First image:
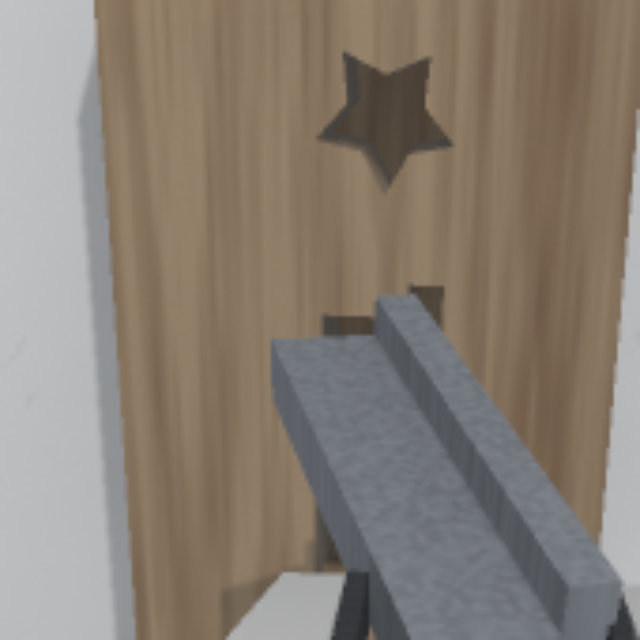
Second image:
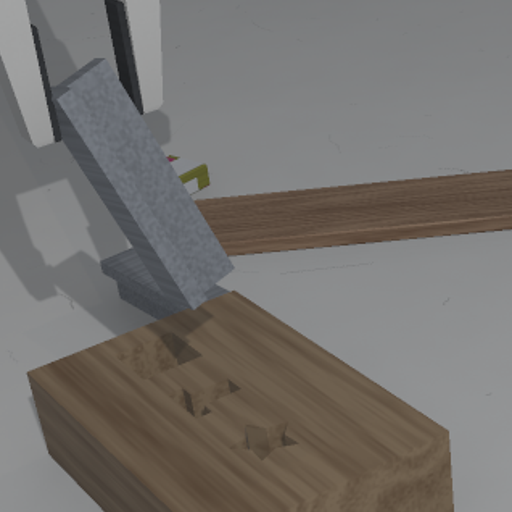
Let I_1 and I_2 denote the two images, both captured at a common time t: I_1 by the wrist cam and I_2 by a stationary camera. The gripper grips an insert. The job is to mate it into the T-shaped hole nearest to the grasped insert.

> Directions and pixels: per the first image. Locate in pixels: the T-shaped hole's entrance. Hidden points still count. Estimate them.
[382, 344]
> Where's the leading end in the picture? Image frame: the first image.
[342, 365]
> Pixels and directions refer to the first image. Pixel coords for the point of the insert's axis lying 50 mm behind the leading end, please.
[472, 602]
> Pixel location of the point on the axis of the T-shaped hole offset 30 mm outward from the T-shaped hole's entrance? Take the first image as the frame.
[368, 393]
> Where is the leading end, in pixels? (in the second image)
[204, 285]
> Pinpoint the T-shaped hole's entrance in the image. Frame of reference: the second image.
[208, 394]
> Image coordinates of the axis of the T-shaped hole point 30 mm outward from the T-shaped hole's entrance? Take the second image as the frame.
[190, 297]
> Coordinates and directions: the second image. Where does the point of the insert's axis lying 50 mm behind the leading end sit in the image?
[98, 118]
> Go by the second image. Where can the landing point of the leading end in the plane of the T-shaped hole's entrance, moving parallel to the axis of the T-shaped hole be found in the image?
[224, 396]
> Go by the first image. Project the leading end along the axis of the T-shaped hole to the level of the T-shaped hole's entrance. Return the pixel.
[362, 315]
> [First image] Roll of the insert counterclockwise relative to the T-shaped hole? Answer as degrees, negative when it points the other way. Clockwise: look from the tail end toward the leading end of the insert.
0
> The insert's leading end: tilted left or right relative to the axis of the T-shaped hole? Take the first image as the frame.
left
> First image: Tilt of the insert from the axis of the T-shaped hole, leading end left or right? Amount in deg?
left, 17°
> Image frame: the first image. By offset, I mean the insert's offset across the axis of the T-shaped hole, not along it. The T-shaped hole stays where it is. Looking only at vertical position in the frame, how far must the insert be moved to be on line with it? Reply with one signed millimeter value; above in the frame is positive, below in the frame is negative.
-4.1 mm
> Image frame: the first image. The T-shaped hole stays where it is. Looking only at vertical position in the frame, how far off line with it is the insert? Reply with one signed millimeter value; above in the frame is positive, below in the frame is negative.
+4.1 mm
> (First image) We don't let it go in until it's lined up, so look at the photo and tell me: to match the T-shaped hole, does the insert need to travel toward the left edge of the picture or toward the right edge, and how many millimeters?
Toward the right edge, 2.6 mm
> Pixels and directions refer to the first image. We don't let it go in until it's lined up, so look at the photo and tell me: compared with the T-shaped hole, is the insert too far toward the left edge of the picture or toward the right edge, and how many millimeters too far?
Toward the left edge, 2.6 mm
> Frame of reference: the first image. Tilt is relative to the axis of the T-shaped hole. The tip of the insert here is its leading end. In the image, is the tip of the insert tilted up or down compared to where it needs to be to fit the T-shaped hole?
up
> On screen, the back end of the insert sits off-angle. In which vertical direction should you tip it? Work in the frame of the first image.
Up
